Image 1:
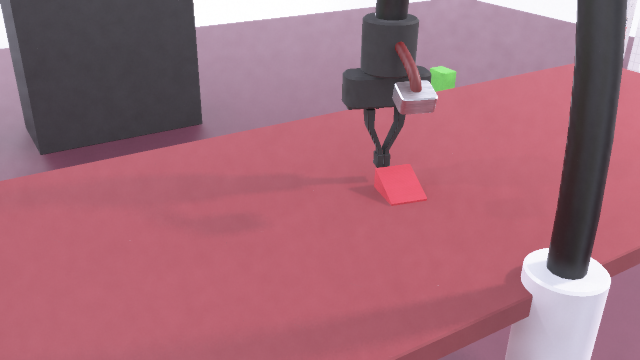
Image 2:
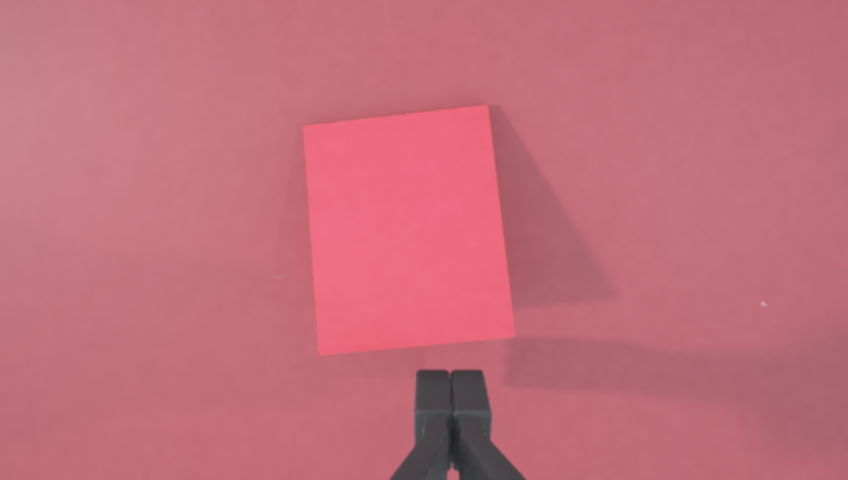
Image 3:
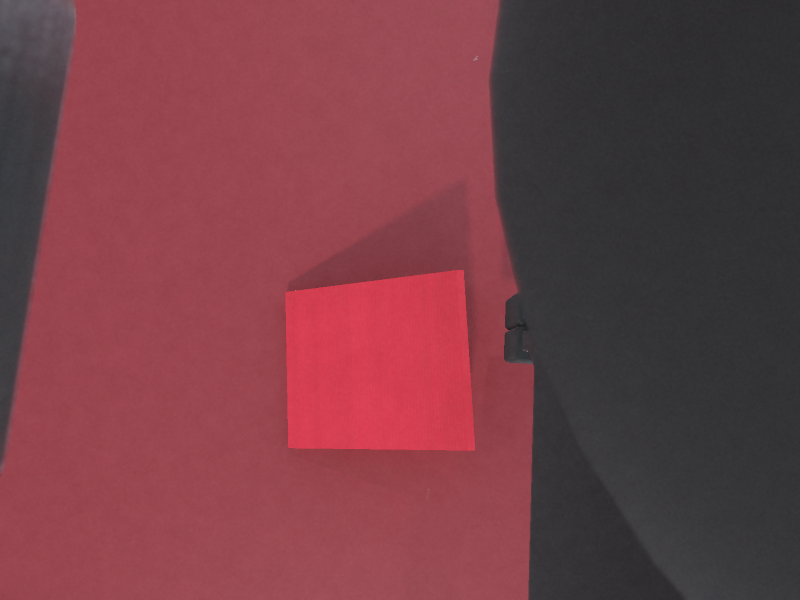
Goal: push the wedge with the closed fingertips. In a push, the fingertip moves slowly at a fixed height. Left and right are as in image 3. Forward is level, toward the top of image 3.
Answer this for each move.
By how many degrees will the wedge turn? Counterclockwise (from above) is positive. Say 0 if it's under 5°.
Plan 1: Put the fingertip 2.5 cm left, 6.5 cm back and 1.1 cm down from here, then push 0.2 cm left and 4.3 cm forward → 15
